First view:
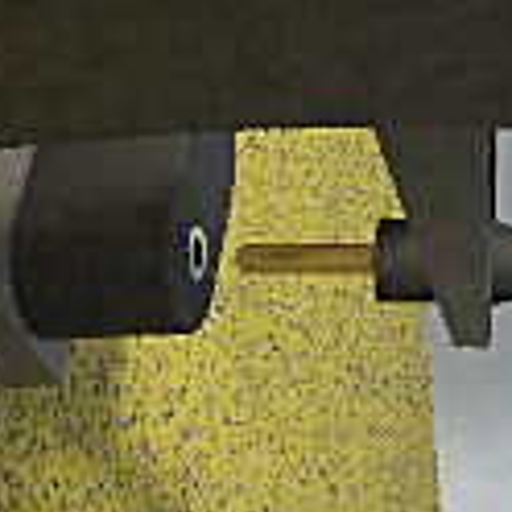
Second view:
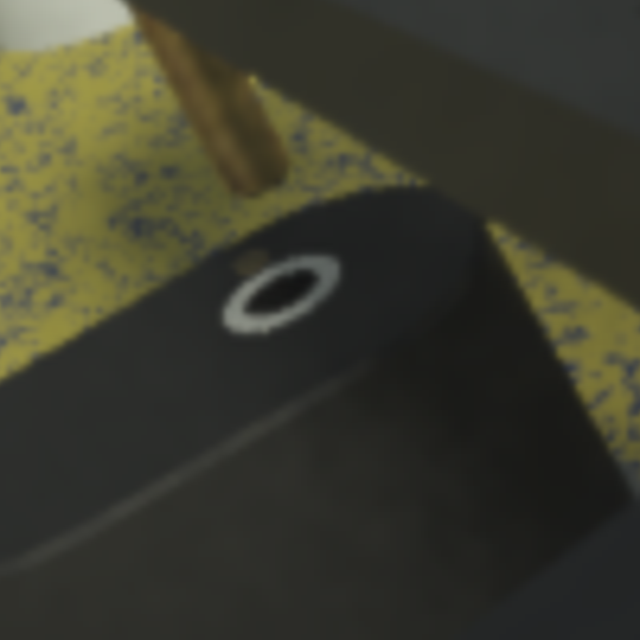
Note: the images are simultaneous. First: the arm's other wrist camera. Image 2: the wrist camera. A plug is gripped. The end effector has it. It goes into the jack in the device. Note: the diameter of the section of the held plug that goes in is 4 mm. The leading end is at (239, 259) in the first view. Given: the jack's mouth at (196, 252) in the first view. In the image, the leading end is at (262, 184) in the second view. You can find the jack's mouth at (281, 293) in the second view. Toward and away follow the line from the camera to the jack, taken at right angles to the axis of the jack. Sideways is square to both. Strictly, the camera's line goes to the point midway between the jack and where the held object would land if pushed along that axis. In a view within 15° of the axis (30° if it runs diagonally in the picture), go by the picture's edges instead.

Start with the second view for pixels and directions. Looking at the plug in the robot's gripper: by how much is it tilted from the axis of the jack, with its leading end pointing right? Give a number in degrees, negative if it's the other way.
-1
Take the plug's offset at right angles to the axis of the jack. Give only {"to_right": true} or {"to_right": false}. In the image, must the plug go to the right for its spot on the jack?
{"to_right": false}
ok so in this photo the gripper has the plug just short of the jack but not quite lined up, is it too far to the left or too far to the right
too far to the right
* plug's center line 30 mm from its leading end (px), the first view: (476, 262)
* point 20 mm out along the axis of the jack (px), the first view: (348, 248)
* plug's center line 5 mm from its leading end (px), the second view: (221, 106)
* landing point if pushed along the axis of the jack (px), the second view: (315, 280)
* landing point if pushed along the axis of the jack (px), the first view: (193, 261)
